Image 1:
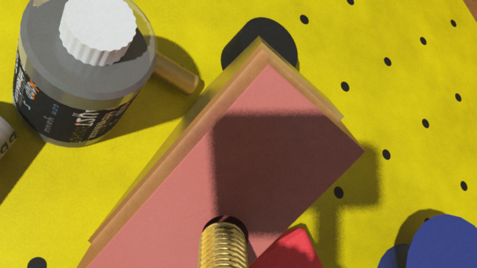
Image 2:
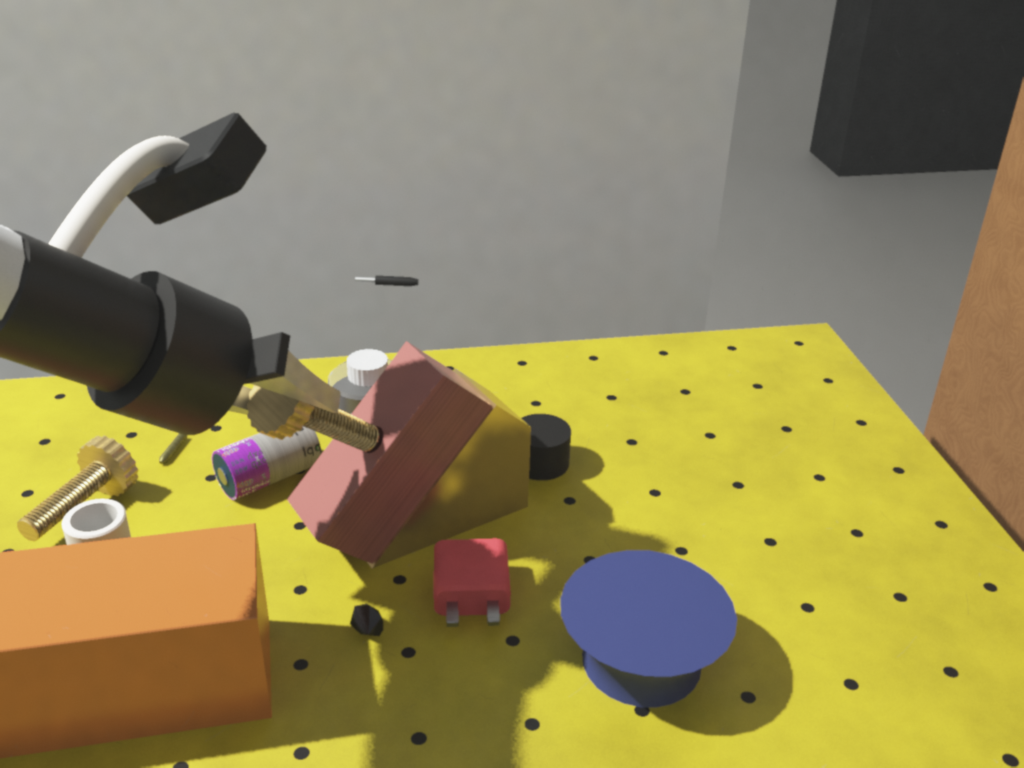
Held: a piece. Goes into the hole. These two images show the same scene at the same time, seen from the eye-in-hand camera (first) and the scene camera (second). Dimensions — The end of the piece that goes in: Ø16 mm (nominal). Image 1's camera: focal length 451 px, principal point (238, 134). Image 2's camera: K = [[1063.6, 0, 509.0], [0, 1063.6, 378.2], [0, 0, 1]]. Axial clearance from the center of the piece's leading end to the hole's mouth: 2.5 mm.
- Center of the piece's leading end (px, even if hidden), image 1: (222, 240)
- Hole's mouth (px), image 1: (225, 236)
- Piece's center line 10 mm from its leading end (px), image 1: (222, 258)
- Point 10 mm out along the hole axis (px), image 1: (224, 252)
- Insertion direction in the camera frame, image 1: [0.01, -0.29, 0.96]
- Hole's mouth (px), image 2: (372, 439)
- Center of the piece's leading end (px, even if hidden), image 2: (368, 438)
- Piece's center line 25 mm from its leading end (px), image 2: (338, 425)
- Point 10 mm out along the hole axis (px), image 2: (360, 433)
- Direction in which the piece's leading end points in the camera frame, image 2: [0.55, 0.33, 0.77]
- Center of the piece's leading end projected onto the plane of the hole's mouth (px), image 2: (371, 439)
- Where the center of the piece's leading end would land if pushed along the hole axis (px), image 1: (222, 236)
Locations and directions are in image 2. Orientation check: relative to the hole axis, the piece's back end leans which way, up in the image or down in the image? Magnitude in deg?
3° down
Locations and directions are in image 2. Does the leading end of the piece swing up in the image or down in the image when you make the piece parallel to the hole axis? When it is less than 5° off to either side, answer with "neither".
neither
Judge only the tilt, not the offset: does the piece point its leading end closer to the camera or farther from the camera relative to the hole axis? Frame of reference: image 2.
Farther
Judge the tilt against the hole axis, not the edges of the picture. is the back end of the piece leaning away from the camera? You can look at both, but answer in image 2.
no
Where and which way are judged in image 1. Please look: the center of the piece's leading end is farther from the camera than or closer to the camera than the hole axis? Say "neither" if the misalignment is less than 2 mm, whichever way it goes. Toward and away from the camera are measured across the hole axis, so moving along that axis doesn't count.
neither
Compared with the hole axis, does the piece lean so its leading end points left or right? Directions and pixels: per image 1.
Left
